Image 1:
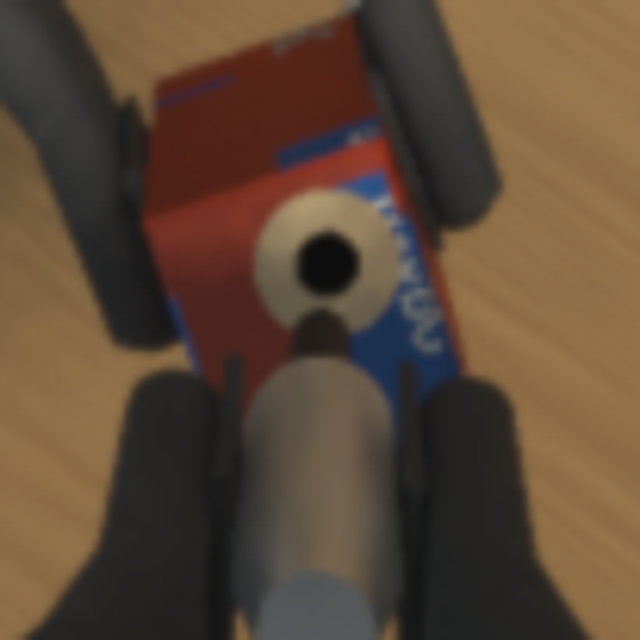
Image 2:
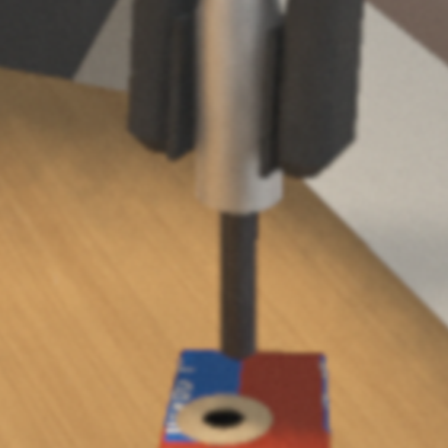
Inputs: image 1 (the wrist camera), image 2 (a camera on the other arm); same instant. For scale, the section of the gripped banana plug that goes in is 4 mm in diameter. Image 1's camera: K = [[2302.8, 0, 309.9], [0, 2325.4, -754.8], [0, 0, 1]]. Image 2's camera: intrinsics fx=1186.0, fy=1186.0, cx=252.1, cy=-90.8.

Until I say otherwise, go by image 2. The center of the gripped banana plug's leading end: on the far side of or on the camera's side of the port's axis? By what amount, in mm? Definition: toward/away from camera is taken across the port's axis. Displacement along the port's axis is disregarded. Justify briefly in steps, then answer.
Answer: Image 2: tip at [237, 353], port at [223, 419]
Image 1: tip at [321, 337], port at [327, 264]
Let g be the gap along the axis, d the offset away from image 2's camera, and s the offset to the right in image 2
s ≈ 1.5 mm
In image 2 it looks 6.3 mm out along the axis: 0.89 g + 0.46 d = 6.3
In image 1 it looks 4.3 mm out along the axis: 0.38 g + 0.89 d + 0.24 s = 4.3
Solving: g = 6.1 mm, d = 1.8 mm
Answer: 1.8 mm to the far side
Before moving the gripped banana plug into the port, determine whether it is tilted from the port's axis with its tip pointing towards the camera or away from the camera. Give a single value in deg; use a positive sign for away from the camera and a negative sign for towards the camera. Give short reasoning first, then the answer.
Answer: If it were straight, the gripped banana plug would be seen about 65° from end-on
It's seen about 58° from end-on
Its rear end leans 65 - 58 = 7° towards the camera, so its tip points away from the camera
Answer: 7
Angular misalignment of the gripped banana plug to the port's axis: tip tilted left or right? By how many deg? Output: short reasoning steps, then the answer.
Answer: Tip at [237, 353]
30 mm back along its center line: [240, 80]
If it were straight, that would be at [239, 69]
The difference has a component of 0.0 px right
At about 9.9 px/mm, that's 0.0 / 9.9 = 0.0 mm
Its rear end leans asin(0.0 / 30) = 0° that way
Answer: 0°
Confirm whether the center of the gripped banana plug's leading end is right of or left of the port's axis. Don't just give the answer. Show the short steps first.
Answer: Tip at [237, 353], port at [223, 419]
Gap along the axis ≈ 6.2 mm
Pushed straight in, it lands at [237, 410]
Its miss has a component of 14.0 px right
Scale that way ≈ 9.61 px/mm
Offset = 14.0 / 9.61 = 1.5 mm
Answer: right
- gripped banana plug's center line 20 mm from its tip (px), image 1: [319, 449]
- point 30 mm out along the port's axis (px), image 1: [353, 491]
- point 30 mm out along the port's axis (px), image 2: [225, 133]
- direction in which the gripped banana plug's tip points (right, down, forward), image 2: [-0.01, 0.98, 0.21]
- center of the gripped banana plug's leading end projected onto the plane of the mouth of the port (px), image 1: [317, 296]
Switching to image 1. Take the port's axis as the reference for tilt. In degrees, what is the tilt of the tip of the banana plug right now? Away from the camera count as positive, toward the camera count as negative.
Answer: +8°
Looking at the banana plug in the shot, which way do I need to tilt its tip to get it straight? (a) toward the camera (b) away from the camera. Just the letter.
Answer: a
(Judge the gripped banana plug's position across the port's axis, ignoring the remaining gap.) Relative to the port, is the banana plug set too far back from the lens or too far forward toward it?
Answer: Too far back from the lens, 2.1 mm.
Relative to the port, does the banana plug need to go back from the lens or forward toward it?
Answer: Forward toward the lens, 2.1 mm.
